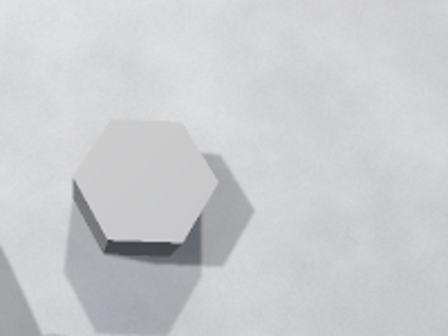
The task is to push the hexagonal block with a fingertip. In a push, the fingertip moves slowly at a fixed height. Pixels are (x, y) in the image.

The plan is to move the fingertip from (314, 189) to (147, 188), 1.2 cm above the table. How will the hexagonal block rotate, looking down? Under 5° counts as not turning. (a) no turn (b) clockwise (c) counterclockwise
a
